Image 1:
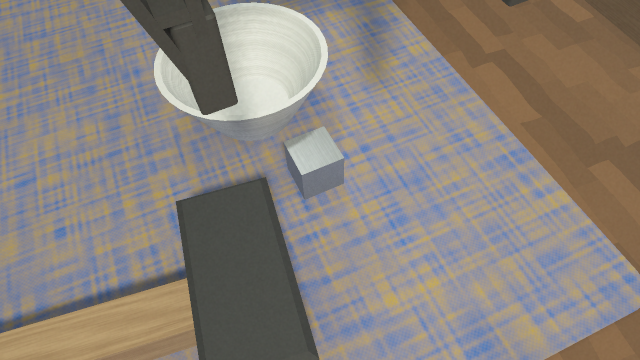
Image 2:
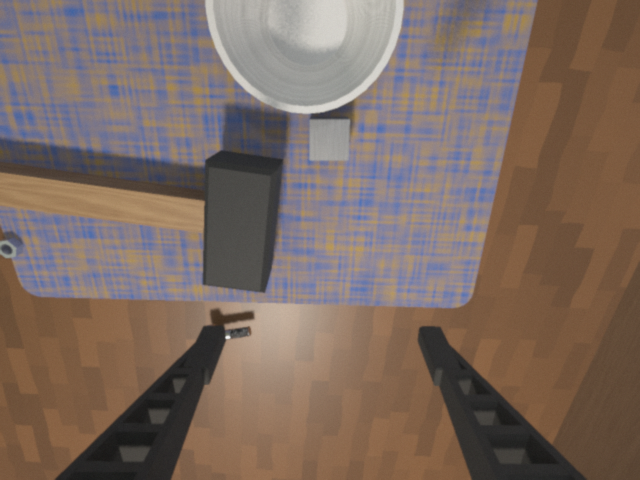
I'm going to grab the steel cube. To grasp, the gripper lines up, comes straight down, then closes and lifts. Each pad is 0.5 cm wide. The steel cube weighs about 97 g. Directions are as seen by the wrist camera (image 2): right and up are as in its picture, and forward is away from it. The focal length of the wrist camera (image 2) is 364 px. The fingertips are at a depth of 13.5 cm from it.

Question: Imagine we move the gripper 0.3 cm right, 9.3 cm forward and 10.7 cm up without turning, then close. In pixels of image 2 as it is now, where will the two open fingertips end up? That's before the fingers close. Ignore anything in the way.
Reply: [269, 124] and [382, 124]

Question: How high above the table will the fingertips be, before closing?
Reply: 0.3 cm

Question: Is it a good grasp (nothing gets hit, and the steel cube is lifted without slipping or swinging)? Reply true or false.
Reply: true
